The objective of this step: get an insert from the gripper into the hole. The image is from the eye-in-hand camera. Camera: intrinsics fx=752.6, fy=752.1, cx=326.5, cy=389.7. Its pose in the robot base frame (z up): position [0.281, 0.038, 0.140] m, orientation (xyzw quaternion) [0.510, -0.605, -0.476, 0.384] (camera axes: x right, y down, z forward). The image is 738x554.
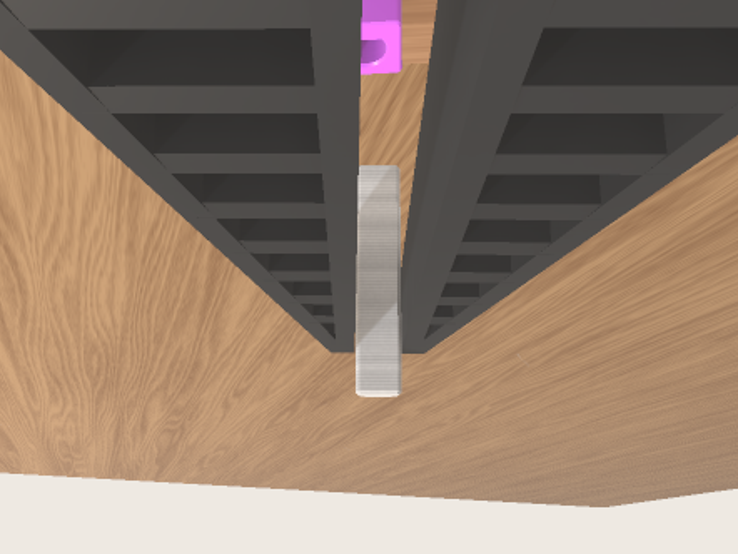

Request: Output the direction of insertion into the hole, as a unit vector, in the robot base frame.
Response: [0.00, 0.00, -1.00]

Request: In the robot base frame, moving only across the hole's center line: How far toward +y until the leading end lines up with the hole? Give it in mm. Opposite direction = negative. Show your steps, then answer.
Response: Move to the right ≈ -2.8 mm, along [-0.13, -0.99, 0.00]
Move away from the viewer ≈ 0.0 mm, along [-0.99, 0.13, 0.00]
y: -2.8 × -0.99 + 0.0 × 0.13 = 2.8 mm
Answer: 2.8

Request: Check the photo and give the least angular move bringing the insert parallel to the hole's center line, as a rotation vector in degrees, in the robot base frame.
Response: [0, 8, 0]

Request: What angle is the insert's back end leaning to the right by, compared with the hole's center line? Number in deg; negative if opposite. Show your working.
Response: Leading end at (377, 169)
30 mm back along its center line: (378, 321)
If it were straight, that would be at (376, 315)
The difference has a component of 1.6 px to the right
At about 5.39 px/mm, that's 1.6 / 5.39 = 0.3 mm
Its back end leans asin(0.3 / 30) = 1° that way, so its leading end points to the left
Answer: 1

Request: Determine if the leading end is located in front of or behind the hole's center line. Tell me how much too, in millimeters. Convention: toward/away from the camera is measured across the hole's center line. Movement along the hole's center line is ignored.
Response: 0.0 mm

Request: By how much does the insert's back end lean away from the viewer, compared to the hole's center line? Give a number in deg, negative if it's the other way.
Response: 8

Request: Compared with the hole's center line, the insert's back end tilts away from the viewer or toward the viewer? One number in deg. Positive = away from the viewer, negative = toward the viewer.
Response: 8
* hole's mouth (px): (364, 51)
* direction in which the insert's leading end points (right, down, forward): [0.00, -0.99, 0.12]
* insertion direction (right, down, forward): [0.02, -0.97, 0.25]
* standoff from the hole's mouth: 26.8 mm
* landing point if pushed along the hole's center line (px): (378, 50)
